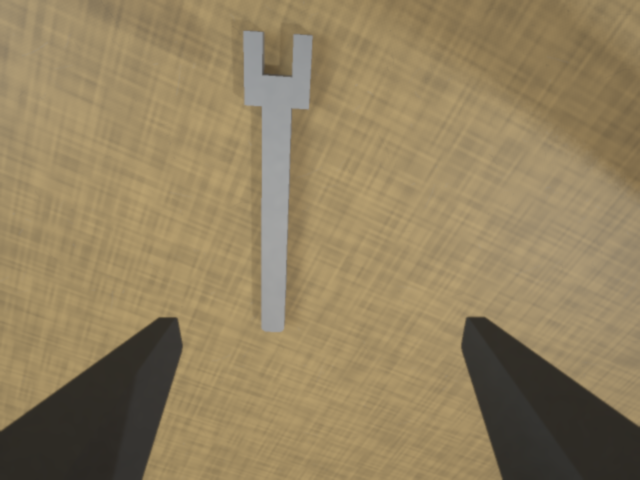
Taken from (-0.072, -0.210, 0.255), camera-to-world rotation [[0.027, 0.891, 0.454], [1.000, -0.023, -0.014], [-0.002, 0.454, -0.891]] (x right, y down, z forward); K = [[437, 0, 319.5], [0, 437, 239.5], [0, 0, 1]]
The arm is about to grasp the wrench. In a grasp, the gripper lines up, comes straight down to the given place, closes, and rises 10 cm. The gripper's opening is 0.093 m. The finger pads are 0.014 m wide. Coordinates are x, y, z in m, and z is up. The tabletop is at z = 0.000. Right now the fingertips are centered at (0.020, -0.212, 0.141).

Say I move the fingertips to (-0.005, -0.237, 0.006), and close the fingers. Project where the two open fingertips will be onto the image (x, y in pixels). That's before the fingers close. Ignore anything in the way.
(197, 149) and (357, 148)

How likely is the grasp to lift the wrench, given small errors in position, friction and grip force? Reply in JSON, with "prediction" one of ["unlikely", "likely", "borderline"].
{"prediction": "likely"}

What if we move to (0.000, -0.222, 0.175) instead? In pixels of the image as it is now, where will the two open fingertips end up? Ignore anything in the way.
(85, 357) and (474, 357)

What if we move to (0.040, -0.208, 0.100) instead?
(224, 309) and (439, 308)
